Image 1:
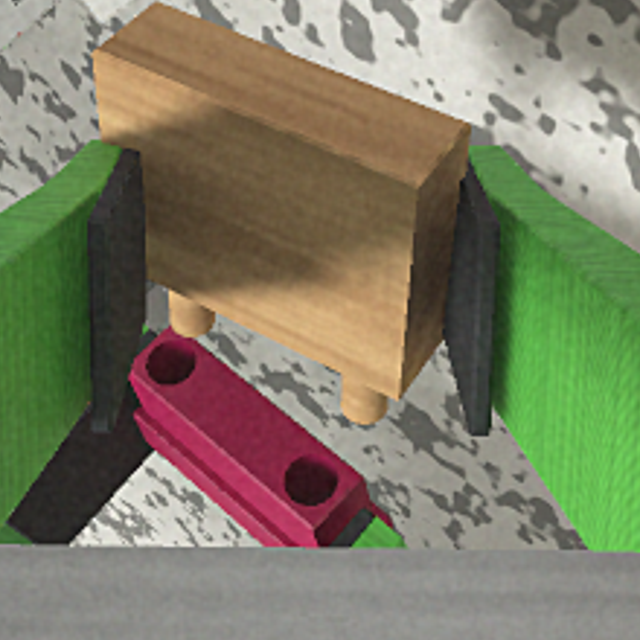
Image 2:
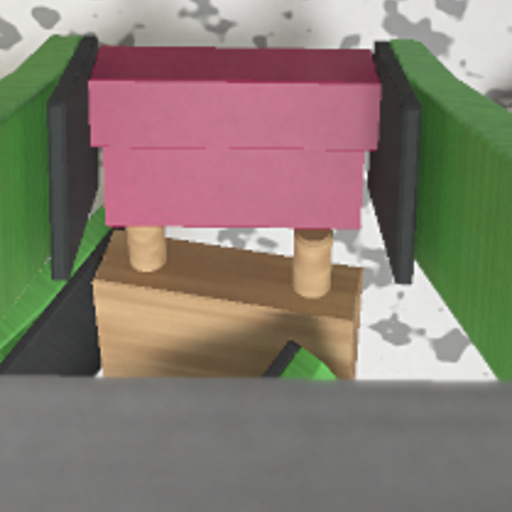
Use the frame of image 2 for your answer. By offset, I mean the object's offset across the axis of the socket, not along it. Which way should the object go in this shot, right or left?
It should go right.

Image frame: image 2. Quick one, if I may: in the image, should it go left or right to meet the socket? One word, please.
right

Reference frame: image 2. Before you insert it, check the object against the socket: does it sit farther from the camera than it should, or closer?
Farther

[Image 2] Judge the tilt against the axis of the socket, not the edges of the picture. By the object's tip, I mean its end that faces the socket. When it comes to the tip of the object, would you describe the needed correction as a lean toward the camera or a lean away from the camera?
Away
